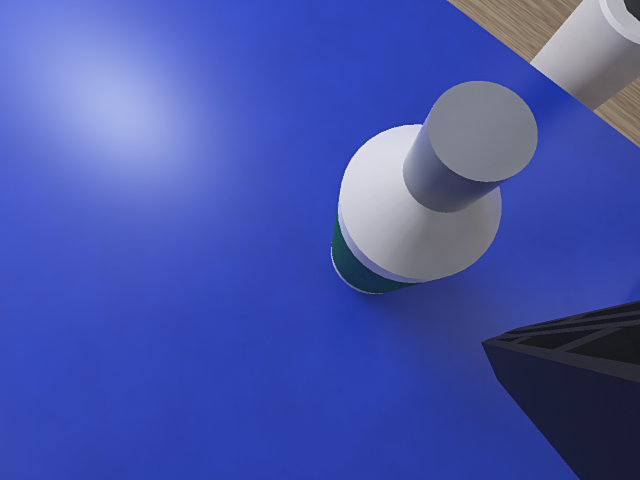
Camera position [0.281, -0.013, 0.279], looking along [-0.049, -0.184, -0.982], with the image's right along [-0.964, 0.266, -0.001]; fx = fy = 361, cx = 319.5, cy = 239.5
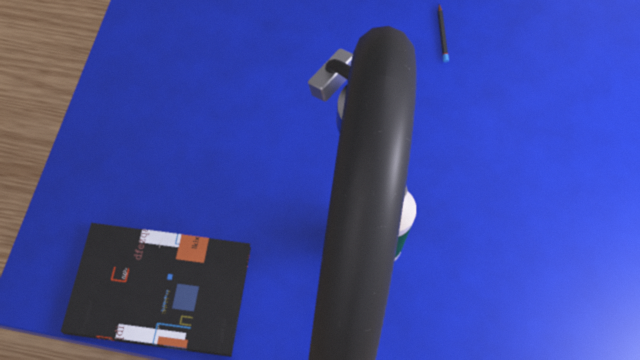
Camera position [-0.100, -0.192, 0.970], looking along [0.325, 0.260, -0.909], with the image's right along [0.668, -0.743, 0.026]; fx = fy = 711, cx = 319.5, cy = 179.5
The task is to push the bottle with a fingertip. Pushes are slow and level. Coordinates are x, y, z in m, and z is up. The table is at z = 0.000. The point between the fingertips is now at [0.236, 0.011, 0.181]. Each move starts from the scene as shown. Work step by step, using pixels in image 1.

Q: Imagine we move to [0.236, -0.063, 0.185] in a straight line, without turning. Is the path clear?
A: Path of the gripper's tip: [507, 353] to [422, 97]
Height above the table: 0.181 m to 0.185 m
After 0.036 m, a finger hits the bottle at [501, 179].
Answer: No.

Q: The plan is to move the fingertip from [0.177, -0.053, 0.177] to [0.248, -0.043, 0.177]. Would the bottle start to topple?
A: Center of mass: [393, 228]
Path: [603, 95] to [397, 181]
The push is 0.177 m up, and the edge of the base is 0.033 m past the center of mass.
Tipping takes table friction over about 0.2, and most tables have more.
Answer: Yes
